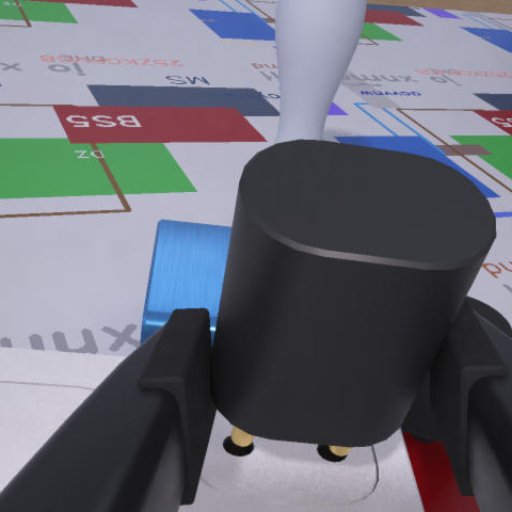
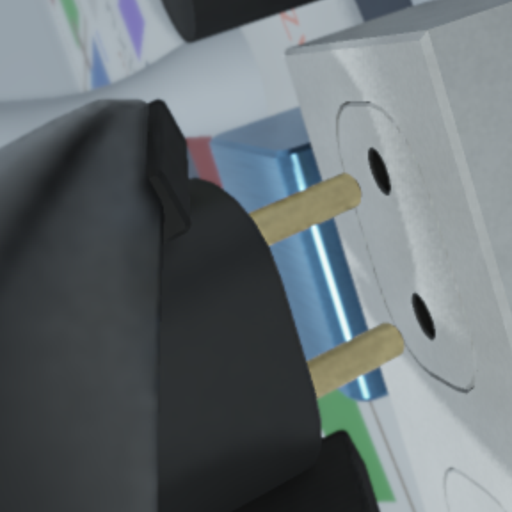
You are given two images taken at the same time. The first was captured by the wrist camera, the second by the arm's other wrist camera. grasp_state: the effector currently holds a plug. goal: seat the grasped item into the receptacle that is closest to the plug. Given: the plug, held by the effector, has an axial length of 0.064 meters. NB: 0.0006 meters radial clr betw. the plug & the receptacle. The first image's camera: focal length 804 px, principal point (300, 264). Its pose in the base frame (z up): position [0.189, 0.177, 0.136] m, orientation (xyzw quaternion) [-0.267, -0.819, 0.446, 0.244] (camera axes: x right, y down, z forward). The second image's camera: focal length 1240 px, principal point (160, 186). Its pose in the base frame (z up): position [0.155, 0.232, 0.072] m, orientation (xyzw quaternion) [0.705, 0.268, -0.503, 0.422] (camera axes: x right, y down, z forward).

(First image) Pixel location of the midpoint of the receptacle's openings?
(285, 448)
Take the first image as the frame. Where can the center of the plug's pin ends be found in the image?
(291, 442)
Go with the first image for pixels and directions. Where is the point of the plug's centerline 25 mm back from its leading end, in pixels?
(315, 367)
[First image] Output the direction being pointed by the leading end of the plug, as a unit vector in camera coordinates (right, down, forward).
[-0.18, 0.67, 0.72]
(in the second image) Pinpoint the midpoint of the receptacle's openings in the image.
(401, 244)
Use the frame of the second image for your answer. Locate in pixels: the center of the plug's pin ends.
(373, 263)
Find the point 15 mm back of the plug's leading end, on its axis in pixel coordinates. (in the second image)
(272, 311)
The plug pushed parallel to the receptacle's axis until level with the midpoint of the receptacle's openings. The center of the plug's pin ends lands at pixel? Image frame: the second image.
(413, 249)
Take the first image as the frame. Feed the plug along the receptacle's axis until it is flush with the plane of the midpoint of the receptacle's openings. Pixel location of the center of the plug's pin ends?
(286, 462)
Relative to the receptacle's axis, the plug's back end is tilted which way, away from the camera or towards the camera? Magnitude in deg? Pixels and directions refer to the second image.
17° towards
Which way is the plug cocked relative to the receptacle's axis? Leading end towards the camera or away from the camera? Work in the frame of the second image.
Away
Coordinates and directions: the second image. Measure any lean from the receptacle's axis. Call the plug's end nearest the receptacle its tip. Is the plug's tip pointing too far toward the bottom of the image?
No
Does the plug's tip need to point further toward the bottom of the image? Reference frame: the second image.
Yes
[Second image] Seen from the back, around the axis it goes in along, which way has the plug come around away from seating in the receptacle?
Clockwise
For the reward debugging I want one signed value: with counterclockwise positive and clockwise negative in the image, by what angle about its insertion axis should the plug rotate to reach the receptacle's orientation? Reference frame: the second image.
2°
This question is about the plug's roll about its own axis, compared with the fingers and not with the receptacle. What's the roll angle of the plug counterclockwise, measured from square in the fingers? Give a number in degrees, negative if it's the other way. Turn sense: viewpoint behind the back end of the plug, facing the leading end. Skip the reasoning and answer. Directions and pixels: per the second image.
-1
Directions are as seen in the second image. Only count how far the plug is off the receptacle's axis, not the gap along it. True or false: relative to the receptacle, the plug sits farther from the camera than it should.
False
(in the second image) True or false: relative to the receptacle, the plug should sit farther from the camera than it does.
True
